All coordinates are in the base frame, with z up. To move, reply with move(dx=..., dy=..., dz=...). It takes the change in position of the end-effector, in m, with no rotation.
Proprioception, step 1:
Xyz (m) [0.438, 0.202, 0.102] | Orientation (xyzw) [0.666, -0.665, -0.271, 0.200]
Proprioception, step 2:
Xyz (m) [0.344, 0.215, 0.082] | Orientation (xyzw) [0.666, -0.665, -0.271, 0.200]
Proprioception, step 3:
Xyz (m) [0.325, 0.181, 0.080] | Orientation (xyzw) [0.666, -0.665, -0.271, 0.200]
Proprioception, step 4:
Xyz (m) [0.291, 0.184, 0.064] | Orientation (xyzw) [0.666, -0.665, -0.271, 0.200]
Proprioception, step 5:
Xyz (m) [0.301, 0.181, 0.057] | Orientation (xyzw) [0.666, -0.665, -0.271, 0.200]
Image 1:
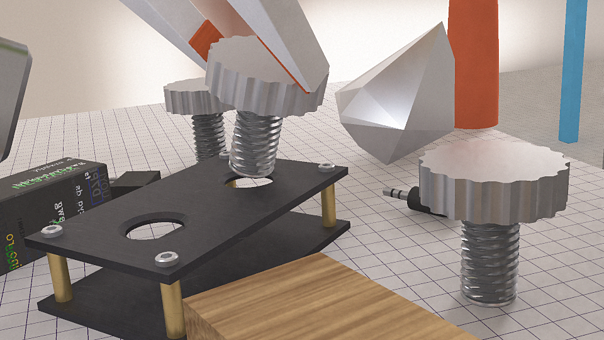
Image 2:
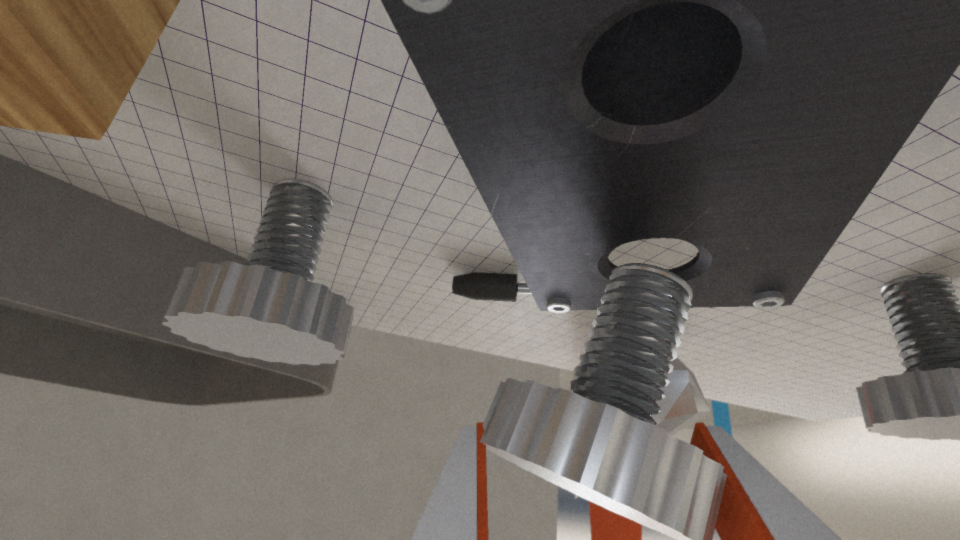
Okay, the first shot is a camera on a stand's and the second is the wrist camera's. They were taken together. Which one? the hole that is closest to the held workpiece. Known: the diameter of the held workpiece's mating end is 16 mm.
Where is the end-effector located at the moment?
[0.301, 0.181, 0.057]
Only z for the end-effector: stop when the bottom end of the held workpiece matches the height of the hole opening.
move(dx=0.000, dy=0.000, dz=-0.003)
